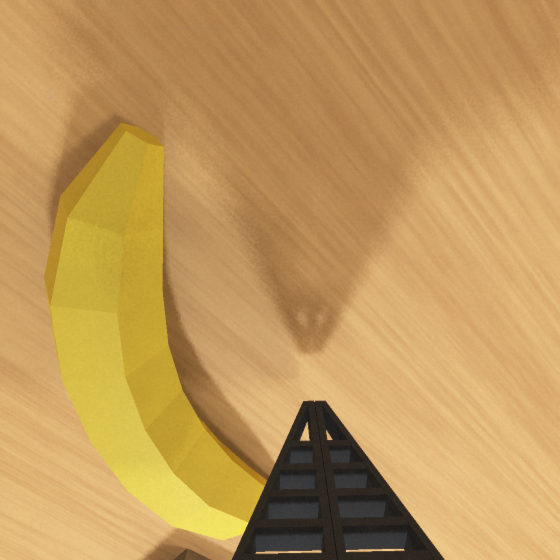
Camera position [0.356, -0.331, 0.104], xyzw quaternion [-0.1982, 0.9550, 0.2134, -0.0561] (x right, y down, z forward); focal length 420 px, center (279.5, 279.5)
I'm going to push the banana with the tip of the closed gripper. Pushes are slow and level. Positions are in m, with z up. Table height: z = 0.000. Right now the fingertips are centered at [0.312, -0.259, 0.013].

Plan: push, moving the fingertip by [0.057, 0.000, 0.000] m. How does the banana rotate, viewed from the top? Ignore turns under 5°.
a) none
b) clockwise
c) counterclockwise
c
